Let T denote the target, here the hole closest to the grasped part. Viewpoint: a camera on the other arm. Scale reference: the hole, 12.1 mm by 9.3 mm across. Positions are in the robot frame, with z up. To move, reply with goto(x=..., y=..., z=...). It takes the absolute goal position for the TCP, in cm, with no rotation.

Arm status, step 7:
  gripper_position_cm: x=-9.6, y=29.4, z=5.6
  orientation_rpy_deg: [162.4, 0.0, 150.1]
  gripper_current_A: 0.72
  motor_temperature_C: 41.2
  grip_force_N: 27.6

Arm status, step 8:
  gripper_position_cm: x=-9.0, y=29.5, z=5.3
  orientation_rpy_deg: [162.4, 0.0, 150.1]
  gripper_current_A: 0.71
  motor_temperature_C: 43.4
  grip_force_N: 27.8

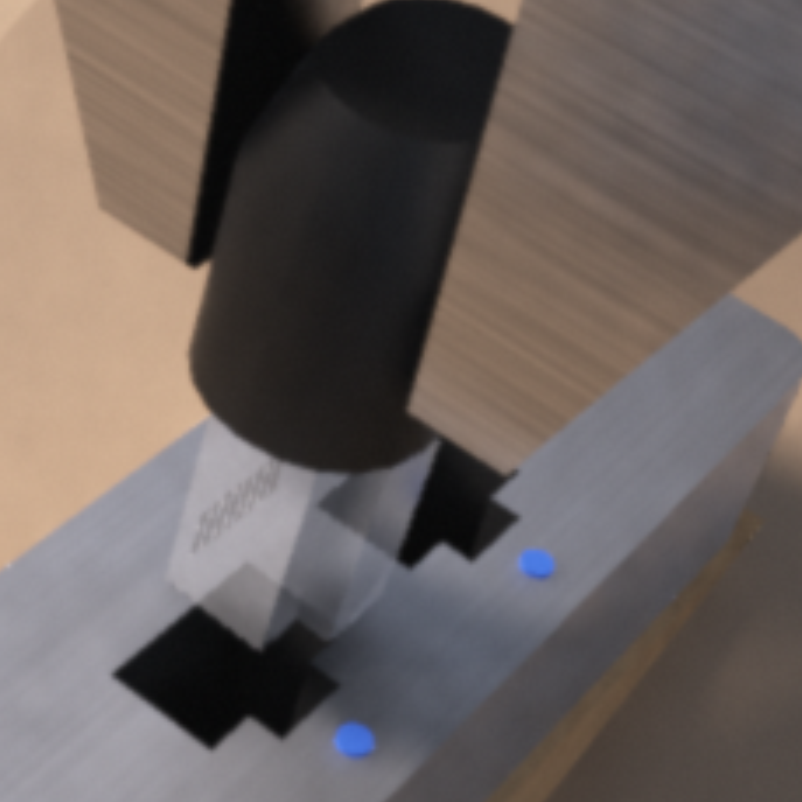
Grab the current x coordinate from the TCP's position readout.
-9.0 cm
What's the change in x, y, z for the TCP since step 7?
x=0.6, y=0.1, z=-0.3
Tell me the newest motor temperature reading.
43.4 C
